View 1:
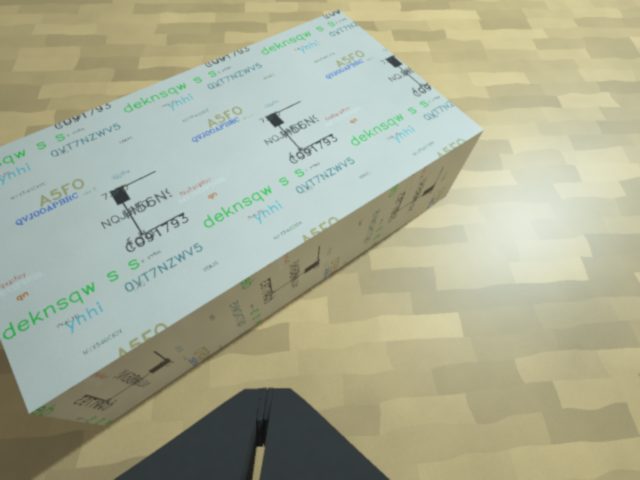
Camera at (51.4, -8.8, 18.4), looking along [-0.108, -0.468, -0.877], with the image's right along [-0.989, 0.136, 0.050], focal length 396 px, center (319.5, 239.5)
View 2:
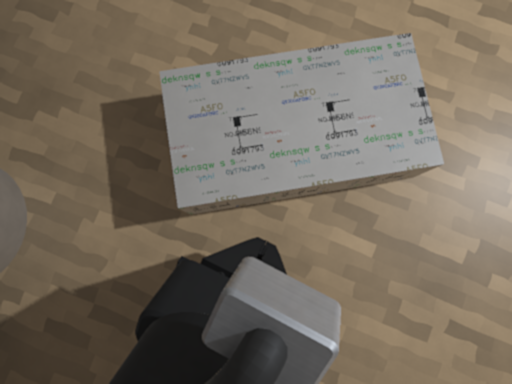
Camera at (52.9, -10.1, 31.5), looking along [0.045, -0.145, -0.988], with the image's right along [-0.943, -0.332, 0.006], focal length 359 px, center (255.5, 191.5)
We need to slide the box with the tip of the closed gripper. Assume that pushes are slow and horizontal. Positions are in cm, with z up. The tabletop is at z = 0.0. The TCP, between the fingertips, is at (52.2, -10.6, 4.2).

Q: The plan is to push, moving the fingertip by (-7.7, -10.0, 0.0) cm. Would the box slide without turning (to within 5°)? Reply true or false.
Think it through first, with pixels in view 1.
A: The push goes from (267, 399) to (414, 152).
In view 1, it goes mostly up.
The center of mass is at (239, 186). Projected to the push's height, it's at (234, 165).
The push's line passes right of the center of mass.
Pushing up, right of the center of mass, turns it counterclockwise.
Answer: false

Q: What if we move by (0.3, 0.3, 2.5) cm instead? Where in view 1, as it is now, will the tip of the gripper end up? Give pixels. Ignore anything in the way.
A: (252, 400)

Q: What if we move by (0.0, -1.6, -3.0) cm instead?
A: (269, 369)

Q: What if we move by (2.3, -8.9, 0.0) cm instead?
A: (200, 188)

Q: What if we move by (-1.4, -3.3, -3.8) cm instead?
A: (298, 329)

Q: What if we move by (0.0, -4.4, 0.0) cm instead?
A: (259, 278)
